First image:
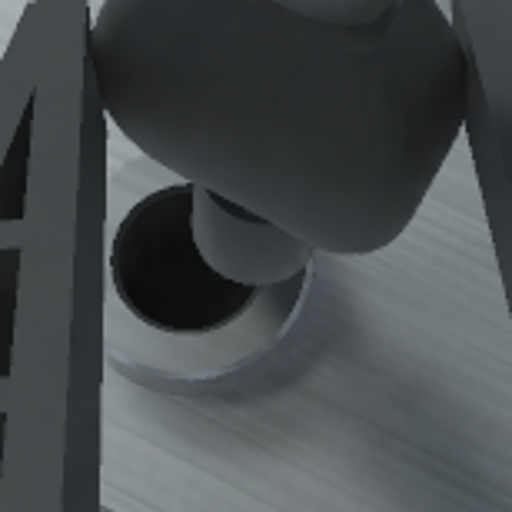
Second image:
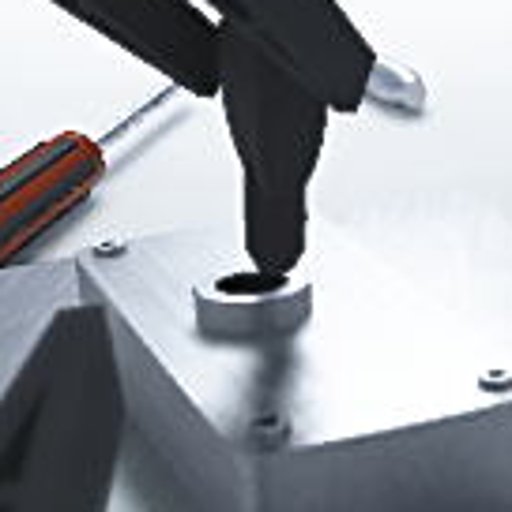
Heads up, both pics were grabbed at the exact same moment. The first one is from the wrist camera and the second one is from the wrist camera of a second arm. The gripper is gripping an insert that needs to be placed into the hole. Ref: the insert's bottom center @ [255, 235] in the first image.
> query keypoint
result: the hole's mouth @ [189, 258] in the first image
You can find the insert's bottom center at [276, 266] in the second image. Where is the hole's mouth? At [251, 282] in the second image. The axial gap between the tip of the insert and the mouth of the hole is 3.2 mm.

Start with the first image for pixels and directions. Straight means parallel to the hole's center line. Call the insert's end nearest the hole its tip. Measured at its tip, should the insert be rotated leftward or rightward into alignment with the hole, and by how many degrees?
Rightward, 5°
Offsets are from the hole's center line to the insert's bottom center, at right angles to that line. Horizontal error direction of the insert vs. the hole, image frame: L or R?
R
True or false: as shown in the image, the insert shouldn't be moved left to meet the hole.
False
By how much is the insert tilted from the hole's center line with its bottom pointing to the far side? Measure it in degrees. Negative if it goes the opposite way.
1
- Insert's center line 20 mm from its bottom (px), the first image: [270, 133]
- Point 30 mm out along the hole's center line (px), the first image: [150, 99]
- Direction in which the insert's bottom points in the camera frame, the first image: [-0.07, 0.37, 0.93]
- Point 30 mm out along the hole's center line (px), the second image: [231, 80]
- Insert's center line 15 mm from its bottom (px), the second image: [274, 167]
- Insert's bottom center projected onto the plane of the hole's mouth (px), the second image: [278, 287]
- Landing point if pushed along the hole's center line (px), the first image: [257, 250]
